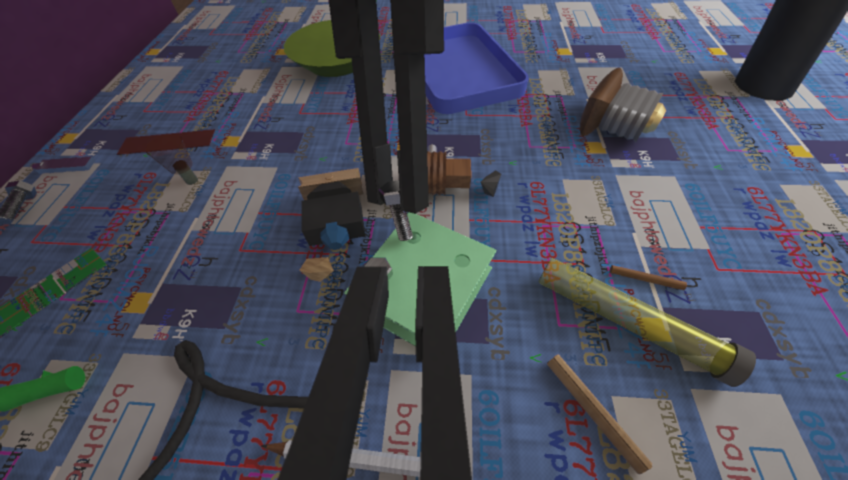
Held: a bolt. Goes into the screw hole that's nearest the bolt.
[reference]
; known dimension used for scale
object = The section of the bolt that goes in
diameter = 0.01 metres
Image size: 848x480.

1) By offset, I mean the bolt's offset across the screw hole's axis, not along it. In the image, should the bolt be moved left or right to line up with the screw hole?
Right
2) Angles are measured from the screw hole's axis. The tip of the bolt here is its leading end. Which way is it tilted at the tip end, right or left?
right
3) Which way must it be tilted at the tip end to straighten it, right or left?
left
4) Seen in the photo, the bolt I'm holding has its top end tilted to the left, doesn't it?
Yes
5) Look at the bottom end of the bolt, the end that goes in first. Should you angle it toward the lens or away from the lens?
away
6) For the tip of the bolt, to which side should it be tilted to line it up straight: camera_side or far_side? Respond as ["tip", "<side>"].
["tip", "far_side"]
